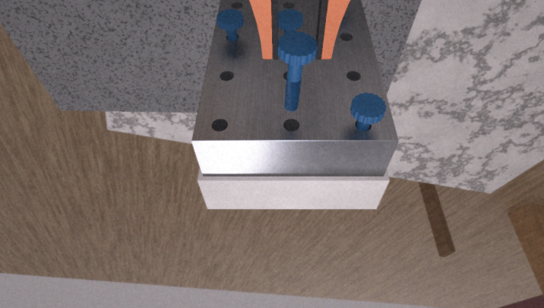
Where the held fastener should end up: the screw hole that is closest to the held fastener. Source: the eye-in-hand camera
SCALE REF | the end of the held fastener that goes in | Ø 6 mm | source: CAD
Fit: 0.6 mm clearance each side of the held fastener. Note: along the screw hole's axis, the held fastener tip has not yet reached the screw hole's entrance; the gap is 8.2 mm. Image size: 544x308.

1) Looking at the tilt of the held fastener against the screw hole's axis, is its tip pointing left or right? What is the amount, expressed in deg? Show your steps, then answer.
Tip at (291, 106)
30 mm back along its center line: (296, 52)
If it were straight, that would be at (292, 51)
The difference has a component of 3.9 px right
At about 2.71 px/mm, that's 3.9 / 2.71 = 1.4 mm
Its back end leans asin(1.4 / 30) = 3° that way, so its tip points left
=> 3° left
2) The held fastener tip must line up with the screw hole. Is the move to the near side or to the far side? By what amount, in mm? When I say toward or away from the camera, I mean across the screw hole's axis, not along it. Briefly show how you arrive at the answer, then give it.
Tip at (291, 106), screw hole at (291, 125)
Gap along the axis ≈ 8.2 mm
Pushed straight in, it lands at (290, 118)
Its miss has a component of 6.0 px to the far side
Scale that way ≈ 1.7 px/mm
Offset = 6.0 / 1.7 = 3.5 mm
=> 3.5 mm to the near side
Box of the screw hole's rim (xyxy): [283, 118, 299, 131]
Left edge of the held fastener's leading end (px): (284, 106)
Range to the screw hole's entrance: 15.7 cm
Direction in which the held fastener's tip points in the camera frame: [-0.05, 0.62, 0.78]
